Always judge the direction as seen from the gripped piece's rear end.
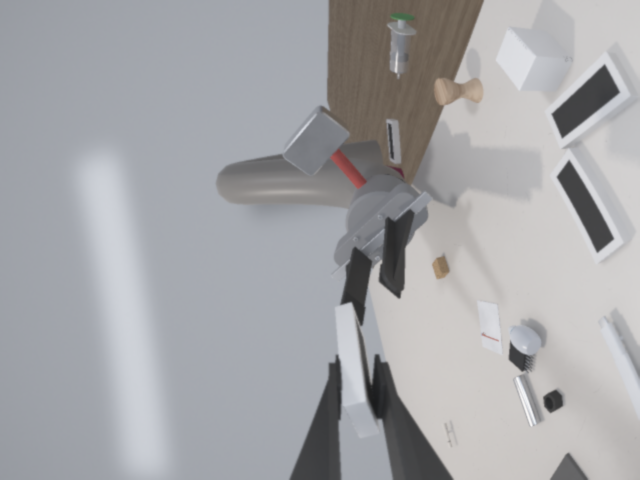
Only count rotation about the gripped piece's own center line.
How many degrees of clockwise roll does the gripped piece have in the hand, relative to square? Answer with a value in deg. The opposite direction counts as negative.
-18.9
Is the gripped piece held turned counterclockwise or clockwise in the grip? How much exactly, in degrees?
Counterclockwise, 18.9°
